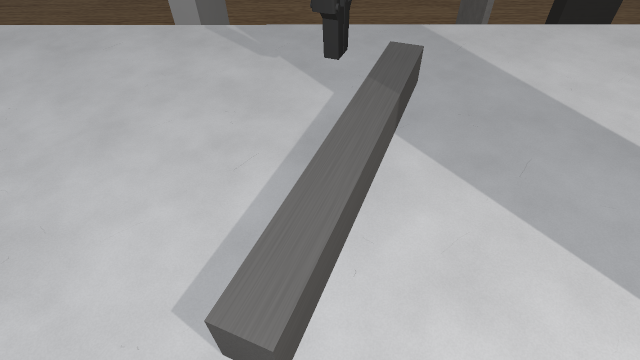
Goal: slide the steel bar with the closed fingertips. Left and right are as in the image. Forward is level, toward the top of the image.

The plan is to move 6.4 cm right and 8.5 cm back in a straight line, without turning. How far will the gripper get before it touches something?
About 3.4 cm
